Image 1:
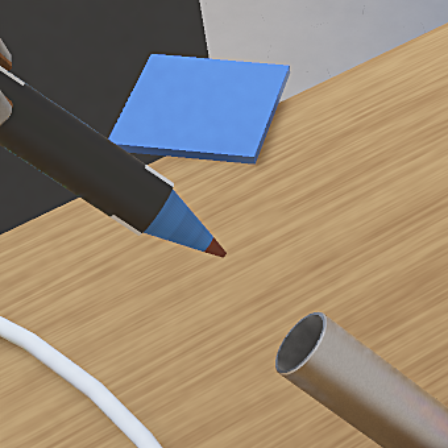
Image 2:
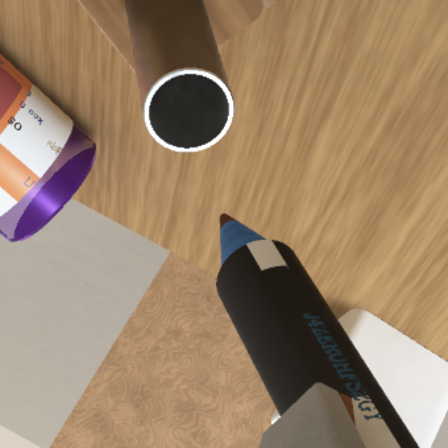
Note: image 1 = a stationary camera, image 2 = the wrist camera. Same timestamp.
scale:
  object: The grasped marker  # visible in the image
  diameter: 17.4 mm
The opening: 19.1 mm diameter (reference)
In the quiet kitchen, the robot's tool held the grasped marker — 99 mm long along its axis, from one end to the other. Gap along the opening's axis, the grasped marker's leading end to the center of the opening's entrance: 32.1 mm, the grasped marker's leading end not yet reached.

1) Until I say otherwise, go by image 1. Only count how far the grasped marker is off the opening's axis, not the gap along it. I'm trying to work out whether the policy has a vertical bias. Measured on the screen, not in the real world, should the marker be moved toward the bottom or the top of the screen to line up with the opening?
Bottom

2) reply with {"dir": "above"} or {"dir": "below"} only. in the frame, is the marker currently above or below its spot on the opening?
{"dir": "above"}

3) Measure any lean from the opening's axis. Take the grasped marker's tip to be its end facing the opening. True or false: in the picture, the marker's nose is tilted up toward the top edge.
True

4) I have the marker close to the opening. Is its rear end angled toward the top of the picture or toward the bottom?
Bottom

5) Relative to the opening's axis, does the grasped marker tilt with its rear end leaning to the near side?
No

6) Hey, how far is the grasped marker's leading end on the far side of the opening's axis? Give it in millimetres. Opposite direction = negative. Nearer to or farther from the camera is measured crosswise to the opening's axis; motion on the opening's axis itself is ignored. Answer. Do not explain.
5.5

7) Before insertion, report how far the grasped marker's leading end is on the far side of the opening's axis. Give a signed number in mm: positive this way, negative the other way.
5.5
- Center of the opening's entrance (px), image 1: (299, 342)
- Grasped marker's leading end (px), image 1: (224, 255)
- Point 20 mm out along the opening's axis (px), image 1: (247, 304)
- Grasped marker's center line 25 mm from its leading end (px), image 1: (149, 205)
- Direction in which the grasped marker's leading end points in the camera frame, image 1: [0.78, 0.53, 0.33]
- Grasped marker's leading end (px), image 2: (223, 216)
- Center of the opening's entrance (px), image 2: (189, 112)
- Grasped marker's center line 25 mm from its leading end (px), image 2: (261, 282)
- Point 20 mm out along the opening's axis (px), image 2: (199, 155)
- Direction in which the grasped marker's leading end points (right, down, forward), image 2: [-0.30, -0.63, 0.72]
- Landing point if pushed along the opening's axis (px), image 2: (205, 142)
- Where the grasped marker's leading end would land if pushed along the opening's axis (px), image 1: (308, 317)
